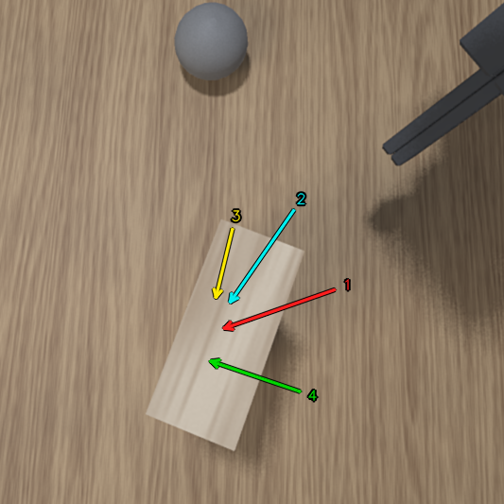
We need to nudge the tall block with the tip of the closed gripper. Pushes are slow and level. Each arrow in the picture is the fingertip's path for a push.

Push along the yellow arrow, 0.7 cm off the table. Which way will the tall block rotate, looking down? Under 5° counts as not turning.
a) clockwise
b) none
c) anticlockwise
b
